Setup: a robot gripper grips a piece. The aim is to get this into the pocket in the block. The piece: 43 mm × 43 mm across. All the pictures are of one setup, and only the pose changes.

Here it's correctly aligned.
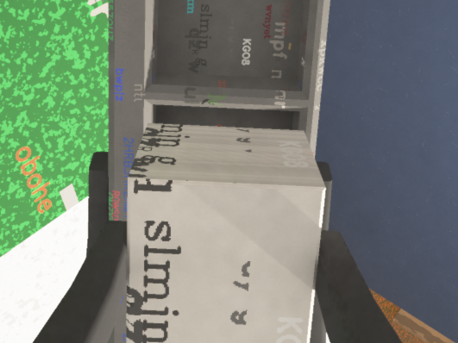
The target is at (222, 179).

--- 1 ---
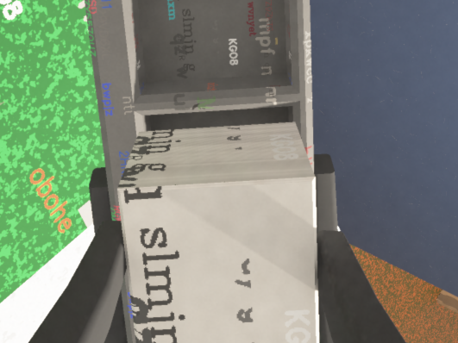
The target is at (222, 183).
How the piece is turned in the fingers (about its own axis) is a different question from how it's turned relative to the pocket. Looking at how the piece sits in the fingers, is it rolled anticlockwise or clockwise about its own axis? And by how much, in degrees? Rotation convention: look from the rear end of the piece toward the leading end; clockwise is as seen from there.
anticlockwise, 6.6°
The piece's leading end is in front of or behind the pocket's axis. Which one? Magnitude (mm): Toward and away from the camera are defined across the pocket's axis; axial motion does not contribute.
in front, 0.1 mm
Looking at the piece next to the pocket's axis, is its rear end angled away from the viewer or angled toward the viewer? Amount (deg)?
0.0°
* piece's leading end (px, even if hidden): (222, 197)
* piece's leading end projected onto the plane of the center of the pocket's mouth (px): (222, 182)
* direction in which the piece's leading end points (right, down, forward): [0.00, -0.31, 0.95]

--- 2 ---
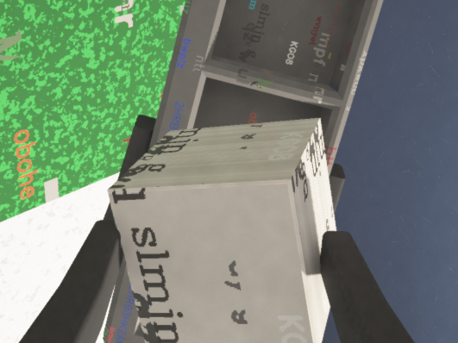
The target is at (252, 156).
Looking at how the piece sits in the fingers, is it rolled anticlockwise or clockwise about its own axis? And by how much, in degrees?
anticlockwise, 13.7°
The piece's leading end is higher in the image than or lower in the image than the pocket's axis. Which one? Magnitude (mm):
lower, 1.2 mm
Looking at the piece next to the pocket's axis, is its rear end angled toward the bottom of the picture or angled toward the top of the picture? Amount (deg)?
down, 7.9°
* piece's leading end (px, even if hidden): (255, 195)
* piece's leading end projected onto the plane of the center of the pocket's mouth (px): (246, 159)
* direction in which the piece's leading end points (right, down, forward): [0.28, -0.33, 0.90]

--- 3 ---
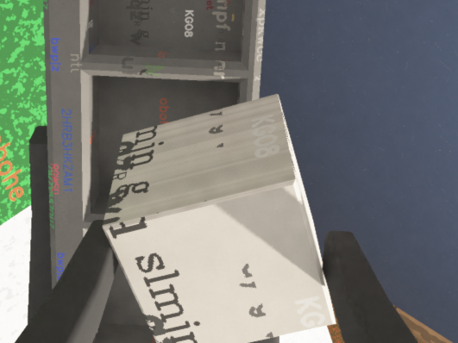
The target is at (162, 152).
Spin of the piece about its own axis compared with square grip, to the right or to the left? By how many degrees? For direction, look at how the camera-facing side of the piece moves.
left, 18.9°
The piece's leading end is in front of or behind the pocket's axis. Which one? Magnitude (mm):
behind, 0.4 mm
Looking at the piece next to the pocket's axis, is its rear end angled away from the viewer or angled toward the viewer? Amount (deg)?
away, 11.3°
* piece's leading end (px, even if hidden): (221, 177)
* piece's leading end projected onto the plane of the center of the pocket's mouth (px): (221, 161)
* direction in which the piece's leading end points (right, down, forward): [-0.01, -0.49, 0.87]

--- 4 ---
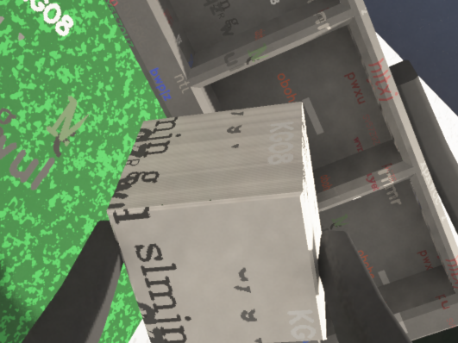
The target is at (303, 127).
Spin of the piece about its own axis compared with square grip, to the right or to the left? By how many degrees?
left, 13.6°
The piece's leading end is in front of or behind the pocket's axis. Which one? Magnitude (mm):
behind, 10.4 mm
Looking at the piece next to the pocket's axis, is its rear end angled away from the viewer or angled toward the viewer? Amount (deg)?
away, 7.1°
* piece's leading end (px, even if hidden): (235, 177)
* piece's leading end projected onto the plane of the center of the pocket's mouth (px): (236, 165)
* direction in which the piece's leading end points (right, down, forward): [0.10, -0.50, 0.86]
